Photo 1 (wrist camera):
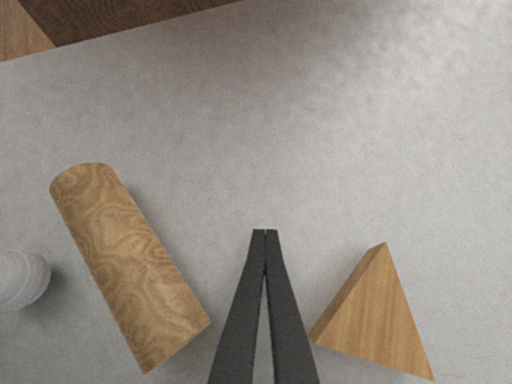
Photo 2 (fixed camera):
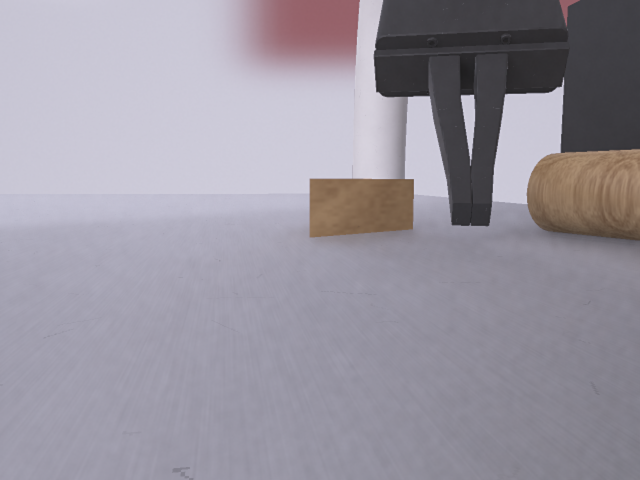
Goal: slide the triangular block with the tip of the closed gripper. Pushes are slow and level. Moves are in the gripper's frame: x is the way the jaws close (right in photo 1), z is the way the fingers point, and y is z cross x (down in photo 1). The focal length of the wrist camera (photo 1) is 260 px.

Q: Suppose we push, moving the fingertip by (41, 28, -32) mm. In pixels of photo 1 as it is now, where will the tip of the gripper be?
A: (343, 323)

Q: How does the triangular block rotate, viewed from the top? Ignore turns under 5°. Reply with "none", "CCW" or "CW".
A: CCW

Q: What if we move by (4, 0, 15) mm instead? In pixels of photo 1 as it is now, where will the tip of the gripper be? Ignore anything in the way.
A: (270, 223)

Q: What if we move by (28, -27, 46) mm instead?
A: (306, 166)
